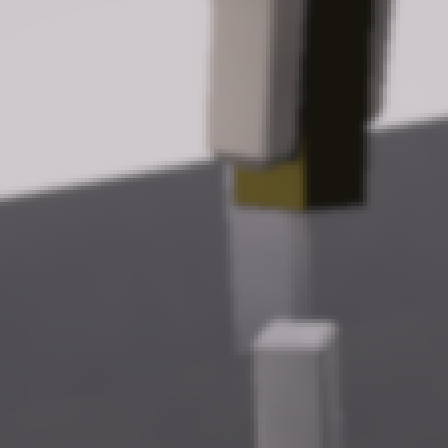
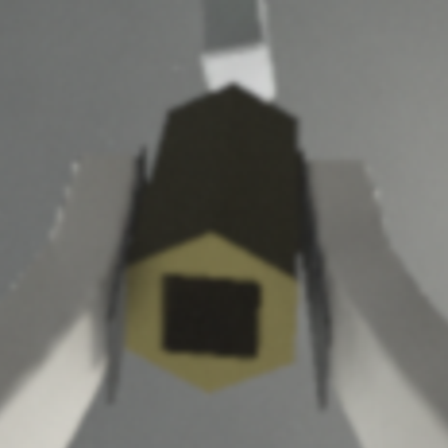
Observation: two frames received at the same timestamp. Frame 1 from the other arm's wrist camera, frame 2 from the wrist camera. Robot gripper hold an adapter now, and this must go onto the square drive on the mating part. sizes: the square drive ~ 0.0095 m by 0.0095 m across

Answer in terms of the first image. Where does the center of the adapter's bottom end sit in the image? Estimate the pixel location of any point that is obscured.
(297, 200)
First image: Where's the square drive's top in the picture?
(295, 331)
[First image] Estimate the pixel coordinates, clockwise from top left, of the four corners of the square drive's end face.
(273, 321), (331, 323), (318, 342), (258, 340)
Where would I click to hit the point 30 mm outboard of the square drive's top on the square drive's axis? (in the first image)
(285, 105)
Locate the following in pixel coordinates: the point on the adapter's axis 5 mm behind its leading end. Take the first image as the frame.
(298, 162)
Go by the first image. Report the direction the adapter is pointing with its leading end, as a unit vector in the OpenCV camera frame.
[0.00, 0.96, 0.29]
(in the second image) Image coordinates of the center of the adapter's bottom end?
(232, 146)
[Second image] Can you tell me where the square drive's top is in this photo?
(238, 78)
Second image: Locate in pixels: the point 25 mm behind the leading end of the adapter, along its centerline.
(214, 285)
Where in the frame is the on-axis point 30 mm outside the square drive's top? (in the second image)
(246, 213)
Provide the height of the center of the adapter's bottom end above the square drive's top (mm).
17.5 mm
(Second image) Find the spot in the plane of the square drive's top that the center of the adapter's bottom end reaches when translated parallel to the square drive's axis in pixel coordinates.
(229, 76)
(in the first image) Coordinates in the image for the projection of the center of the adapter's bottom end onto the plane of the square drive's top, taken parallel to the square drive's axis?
(302, 328)
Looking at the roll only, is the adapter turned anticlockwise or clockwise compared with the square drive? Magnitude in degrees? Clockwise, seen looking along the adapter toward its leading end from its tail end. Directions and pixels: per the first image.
Clockwise, 13 deg
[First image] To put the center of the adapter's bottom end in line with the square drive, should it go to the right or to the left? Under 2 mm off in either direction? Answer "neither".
neither
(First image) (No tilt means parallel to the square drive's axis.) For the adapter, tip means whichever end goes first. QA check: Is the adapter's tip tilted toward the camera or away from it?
The tip is tilted 4° toward the camera.
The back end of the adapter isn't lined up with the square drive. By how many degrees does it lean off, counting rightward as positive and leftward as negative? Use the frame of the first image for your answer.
+4°
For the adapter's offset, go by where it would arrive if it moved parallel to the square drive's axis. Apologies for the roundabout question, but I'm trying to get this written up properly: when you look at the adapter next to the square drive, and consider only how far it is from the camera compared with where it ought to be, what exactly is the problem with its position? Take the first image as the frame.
It's too far from the camera
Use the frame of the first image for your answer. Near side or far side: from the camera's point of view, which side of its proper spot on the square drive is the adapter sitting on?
Far side
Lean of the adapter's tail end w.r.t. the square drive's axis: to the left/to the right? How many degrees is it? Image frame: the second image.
Left, 5 deg
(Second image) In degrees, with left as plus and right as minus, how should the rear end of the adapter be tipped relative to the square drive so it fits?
-5°
